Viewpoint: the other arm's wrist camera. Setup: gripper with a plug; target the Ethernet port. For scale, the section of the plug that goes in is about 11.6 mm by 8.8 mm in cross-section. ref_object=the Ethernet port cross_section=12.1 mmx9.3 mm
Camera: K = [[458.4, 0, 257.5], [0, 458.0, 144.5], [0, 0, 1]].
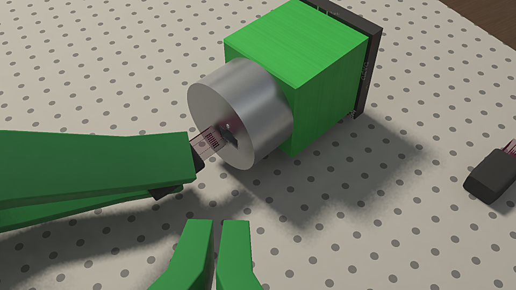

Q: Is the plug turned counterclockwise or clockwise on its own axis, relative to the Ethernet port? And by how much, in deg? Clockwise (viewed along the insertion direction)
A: clockwise, 32°
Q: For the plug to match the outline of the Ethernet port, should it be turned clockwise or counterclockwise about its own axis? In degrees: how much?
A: counterclockwise, 32°
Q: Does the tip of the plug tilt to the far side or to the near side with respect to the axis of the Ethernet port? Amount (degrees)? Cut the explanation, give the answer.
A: near side, 3°
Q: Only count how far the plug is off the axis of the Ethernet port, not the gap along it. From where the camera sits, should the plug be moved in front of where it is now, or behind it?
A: in front
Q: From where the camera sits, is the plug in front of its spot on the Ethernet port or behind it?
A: behind
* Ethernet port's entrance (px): (229, 138)
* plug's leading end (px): (217, 136)
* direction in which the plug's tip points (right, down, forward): [0.73, -0.55, 0.40]
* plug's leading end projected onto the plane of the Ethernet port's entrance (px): (219, 135)
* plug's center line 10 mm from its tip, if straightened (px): (201, 147)
